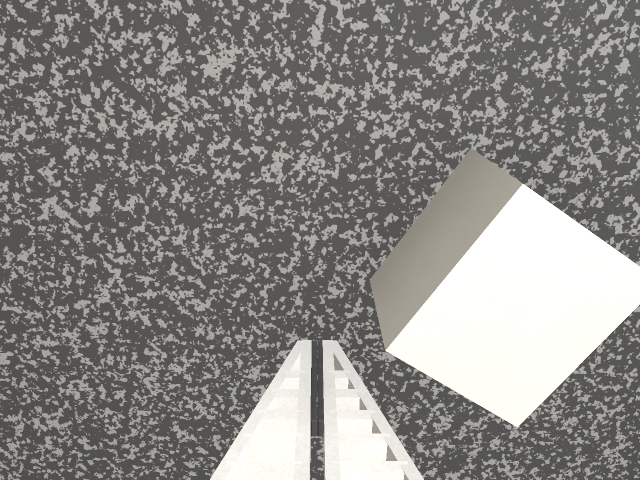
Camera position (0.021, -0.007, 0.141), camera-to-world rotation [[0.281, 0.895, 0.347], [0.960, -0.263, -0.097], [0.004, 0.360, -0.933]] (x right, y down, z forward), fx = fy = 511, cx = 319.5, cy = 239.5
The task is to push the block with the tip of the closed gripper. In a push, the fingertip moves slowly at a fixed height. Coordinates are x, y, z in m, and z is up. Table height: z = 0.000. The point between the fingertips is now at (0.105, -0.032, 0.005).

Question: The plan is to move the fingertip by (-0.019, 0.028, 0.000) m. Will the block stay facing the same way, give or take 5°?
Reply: No

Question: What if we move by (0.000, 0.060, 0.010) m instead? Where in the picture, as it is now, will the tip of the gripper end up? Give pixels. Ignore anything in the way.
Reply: (522, 315)
